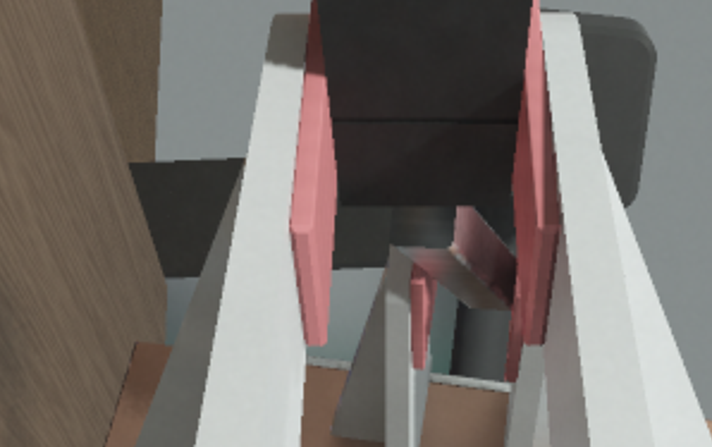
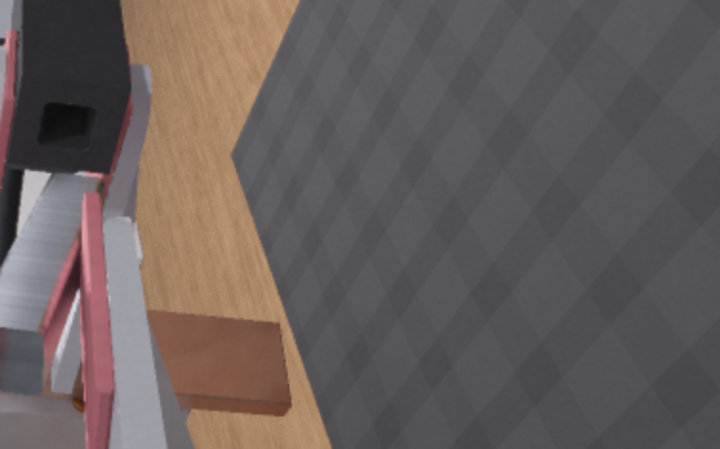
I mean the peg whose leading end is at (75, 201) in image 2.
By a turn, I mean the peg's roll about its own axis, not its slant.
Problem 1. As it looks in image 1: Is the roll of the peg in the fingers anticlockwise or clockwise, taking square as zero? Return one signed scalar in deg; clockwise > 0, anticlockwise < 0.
-2

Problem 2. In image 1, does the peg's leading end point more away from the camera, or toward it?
Toward
